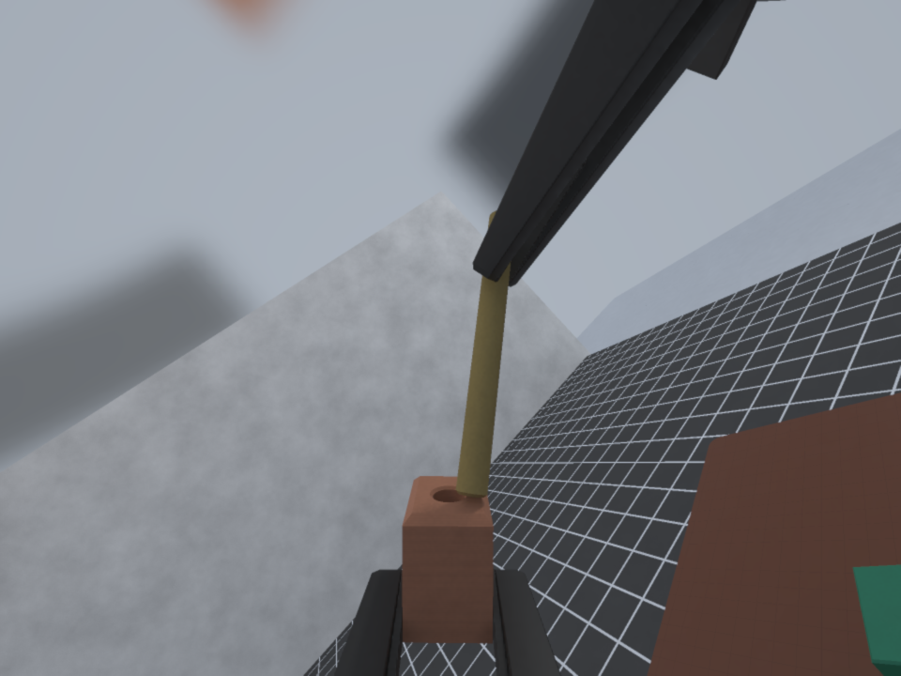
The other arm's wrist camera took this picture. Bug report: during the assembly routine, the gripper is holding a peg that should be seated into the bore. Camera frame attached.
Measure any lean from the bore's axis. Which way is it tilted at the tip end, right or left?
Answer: left
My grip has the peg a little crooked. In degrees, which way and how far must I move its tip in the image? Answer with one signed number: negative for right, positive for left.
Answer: -7°
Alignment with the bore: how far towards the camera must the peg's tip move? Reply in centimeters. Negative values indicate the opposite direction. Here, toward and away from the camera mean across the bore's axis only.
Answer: -0.31
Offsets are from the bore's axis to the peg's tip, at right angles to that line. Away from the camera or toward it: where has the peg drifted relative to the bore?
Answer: Toward it
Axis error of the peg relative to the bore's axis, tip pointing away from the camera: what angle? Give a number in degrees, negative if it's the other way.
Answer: -19
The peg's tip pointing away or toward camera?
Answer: toward
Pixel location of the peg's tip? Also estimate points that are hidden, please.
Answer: [471, 495]
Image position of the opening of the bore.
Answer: [448, 493]
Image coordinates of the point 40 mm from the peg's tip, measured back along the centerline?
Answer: [491, 315]
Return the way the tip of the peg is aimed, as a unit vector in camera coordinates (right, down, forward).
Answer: [-0.13, 0.95, -0.29]
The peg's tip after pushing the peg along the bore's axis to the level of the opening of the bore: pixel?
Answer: [471, 500]
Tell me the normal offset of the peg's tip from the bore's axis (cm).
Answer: 0.57 cm
